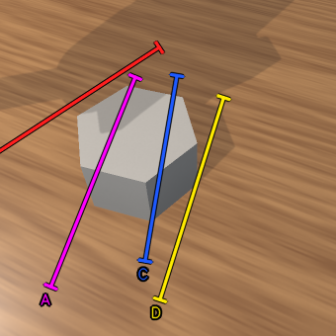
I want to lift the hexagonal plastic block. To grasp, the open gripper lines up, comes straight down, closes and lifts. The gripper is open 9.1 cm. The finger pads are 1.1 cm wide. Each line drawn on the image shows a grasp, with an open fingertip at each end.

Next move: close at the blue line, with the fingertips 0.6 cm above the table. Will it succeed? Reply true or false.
true
